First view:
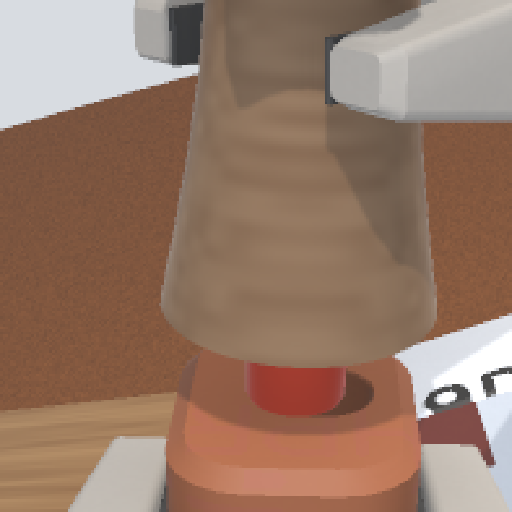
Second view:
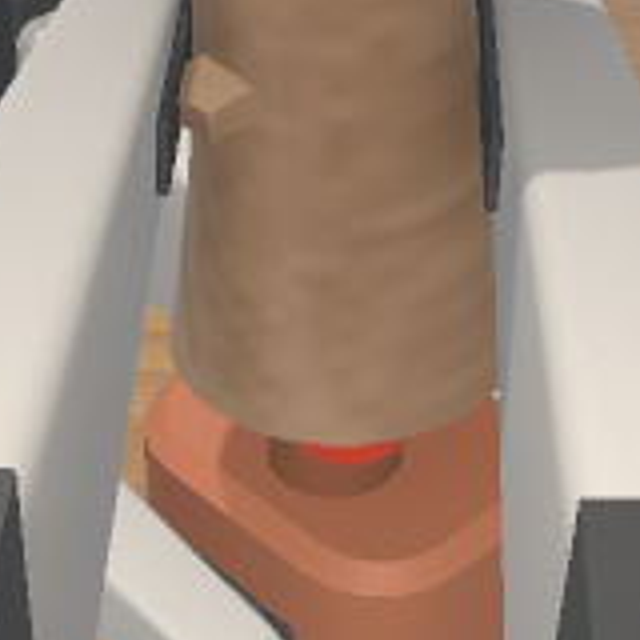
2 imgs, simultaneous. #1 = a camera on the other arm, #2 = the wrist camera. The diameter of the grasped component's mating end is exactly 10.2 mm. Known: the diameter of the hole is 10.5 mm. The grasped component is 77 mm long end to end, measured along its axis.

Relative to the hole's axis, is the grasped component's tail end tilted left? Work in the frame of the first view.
no

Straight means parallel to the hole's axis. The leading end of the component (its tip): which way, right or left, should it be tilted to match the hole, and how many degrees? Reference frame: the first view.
Right, 2°

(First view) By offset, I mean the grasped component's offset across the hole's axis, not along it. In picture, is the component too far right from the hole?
No

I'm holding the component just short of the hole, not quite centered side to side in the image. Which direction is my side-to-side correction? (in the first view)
Rightward.

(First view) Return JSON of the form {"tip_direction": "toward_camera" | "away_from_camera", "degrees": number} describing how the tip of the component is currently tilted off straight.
{"tip_direction": "away_from_camera", "degrees": 2}

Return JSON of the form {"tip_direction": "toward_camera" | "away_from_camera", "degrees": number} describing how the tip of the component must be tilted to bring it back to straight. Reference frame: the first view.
{"tip_direction": "toward_camera", "degrees": 2}

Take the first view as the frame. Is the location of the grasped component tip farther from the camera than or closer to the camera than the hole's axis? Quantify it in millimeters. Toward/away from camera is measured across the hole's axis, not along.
closer, 1.1 mm

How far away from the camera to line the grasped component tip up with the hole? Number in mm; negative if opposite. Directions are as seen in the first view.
+1.1
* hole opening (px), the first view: [322, 390]
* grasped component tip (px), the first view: [294, 392]
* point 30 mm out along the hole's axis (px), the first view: [329, 106]
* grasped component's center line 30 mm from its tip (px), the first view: [307, 108]
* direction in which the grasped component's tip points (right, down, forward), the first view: [-0.03, 0.87, 0.49]
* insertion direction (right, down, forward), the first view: [0.00, 0.89, 0.46]
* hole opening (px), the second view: [334, 450]
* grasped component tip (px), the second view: [350, 424]
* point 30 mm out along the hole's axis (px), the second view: [337, 136]
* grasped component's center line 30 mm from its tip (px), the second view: [338, 111]
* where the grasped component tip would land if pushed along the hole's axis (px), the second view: [350, 427]
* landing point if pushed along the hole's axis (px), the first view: [294, 395]
